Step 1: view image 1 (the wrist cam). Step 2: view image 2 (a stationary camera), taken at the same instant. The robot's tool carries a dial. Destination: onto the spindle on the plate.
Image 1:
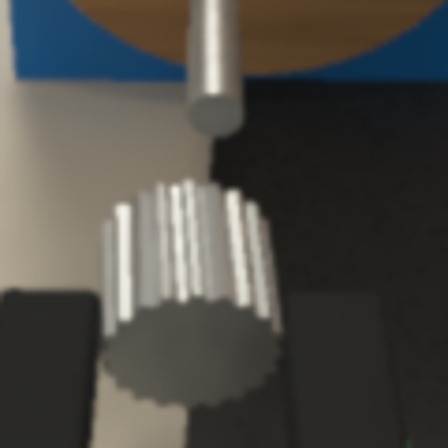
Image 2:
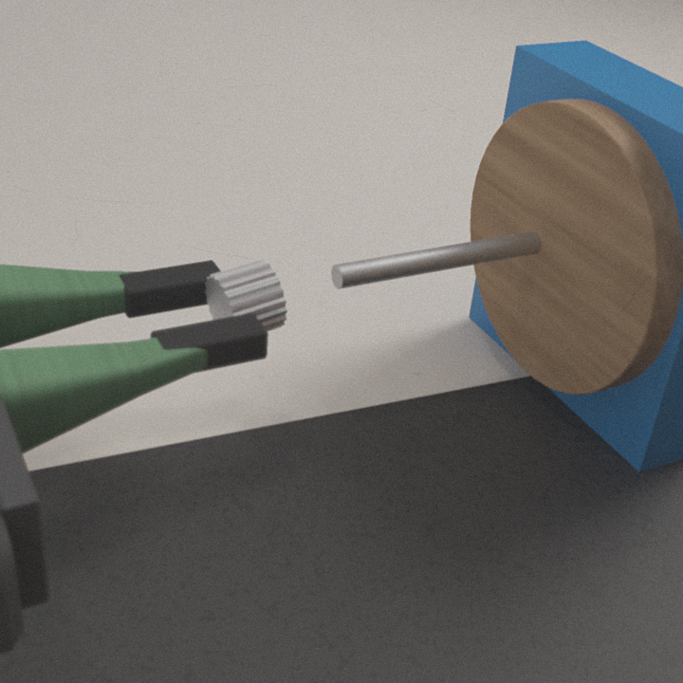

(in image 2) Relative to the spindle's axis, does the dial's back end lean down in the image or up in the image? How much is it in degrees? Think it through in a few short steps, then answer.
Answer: Leading end at [270, 293]
10 mm back along its center line: [232, 305]
If it were straight, that would be at [231, 300]
The difference has a component of 5.3 px down in the image
At about 4.25 px/mm, that's 5.3 / 4.25 = 1.2 mm
Its back end leans asin(1.2 / 10) = 7° that way, so its leading end points up in the image
Answer: Down, 7°
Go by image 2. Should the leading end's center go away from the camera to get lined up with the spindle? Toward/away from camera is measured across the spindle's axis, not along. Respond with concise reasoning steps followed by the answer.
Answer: Image 2: leading end at [270, 293], spindle at [336, 276]
Image 1: leading end at [184, 240], spindle at [215, 115]
Let g be the gap along the axis, d the offset away from image 2's camera, and s the offset downward in image 2
s ≈ 1.2 mm
In image 2 it looks 16.3 mm out along the axis: 0.91 g + 0.42 d = 16.3
In image 1 it looks -3.3 mm across the axis (right is positive): -0.86 d + 0.51 s = -3.3
Solving: g = 15.8 mm, d = 4.5 mm
Answer: No
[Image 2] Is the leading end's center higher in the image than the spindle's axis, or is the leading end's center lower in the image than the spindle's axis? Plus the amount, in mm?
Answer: Lower, 1.2 mm
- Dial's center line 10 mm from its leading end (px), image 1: [190, 324]
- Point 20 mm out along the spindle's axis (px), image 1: [217, 245]
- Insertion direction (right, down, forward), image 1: [0.01, -0.51, 0.86]
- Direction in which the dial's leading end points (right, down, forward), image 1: [-0.06, -0.60, 0.80]
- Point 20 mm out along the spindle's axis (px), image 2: [260, 290]
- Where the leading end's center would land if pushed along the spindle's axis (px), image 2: [329, 283]
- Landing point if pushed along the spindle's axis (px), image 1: [186, 139]
